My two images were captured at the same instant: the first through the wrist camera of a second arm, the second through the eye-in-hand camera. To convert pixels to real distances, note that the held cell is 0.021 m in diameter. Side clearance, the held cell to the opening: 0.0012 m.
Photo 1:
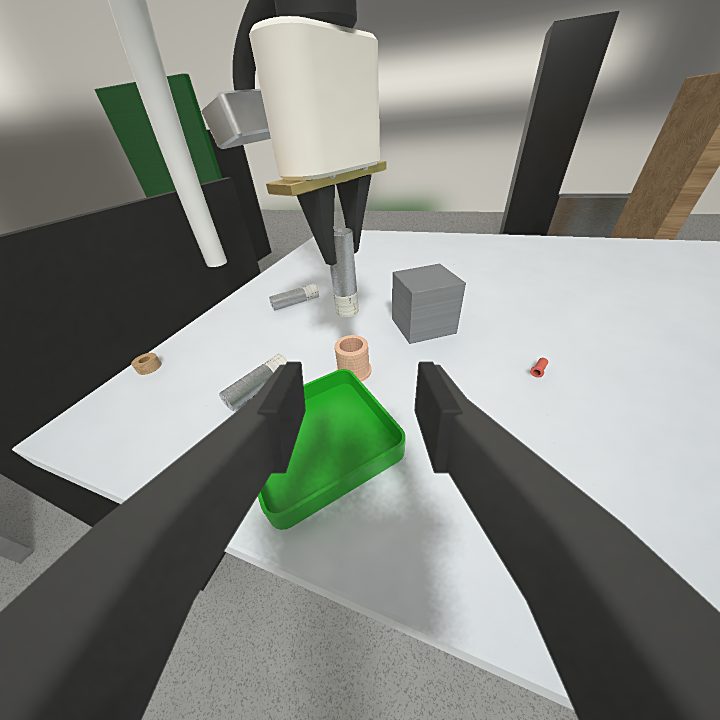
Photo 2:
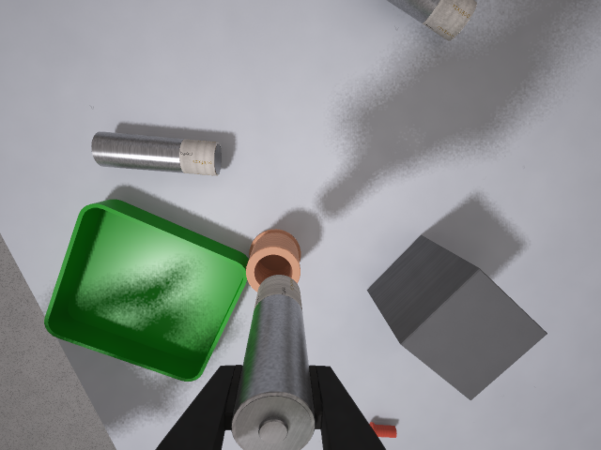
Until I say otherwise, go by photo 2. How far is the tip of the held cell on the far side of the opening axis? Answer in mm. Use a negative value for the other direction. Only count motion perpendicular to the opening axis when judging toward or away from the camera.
-3.6
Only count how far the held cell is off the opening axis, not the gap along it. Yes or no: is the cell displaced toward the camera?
Yes
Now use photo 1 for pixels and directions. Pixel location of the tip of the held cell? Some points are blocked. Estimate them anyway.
(347, 311)
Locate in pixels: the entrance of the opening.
(351, 344)
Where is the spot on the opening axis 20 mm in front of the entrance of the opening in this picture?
(349, 327)
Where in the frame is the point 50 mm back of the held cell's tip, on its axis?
(341, 257)
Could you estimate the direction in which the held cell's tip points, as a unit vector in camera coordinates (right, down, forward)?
[0.07, 0.77, 0.64]
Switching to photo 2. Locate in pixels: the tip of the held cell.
(279, 294)
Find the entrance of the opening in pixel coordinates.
(273, 272)
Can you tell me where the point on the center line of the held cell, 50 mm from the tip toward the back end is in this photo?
(275, 368)
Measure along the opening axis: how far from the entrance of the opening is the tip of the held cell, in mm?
34.3 mm
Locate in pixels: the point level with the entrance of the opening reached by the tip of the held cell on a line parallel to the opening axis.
(280, 267)
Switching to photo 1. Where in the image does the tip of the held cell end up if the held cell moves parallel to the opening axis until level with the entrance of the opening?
(350, 341)
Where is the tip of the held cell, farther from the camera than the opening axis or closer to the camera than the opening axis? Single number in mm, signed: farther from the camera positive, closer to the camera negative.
5.2
